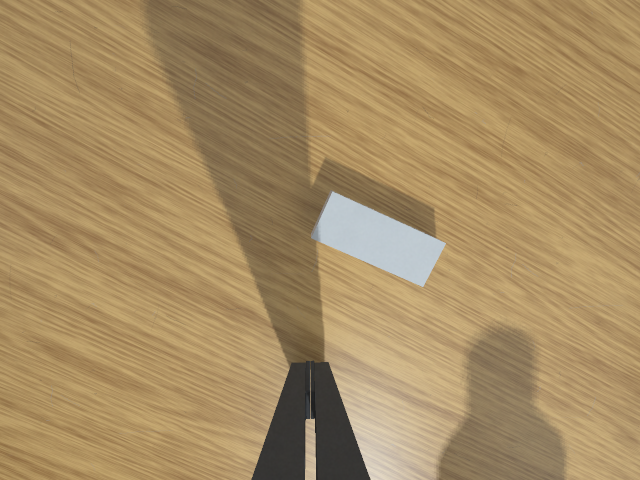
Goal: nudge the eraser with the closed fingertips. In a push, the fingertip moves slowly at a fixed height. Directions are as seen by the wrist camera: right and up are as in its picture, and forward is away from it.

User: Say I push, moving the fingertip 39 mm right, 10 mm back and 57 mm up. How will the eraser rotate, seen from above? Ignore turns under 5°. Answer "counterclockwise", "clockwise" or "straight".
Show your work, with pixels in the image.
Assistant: The push goes from [310, 373] to [402, 245].
In the image, it goes mostly up.
The center of mass is at [376, 238].
The push's line passes right of the center of mass.
Pushing up, right of the center of mass, turns it counterclockwise.
Answer: counterclockwise
